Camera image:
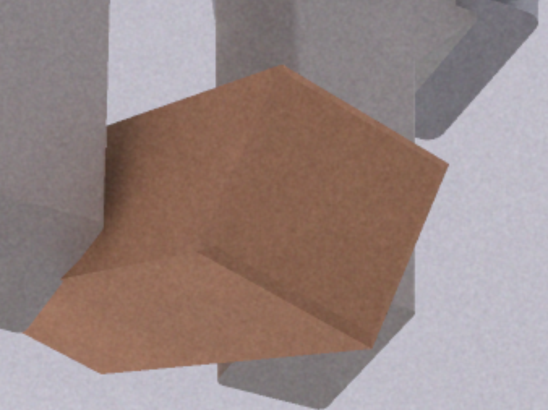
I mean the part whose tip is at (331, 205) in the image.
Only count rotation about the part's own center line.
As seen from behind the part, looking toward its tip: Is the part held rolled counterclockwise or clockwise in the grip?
counterclockwise
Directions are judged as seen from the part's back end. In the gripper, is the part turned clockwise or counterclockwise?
counterclockwise
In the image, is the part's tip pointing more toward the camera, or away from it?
toward
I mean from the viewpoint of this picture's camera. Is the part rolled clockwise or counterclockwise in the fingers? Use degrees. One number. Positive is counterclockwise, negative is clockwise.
-13
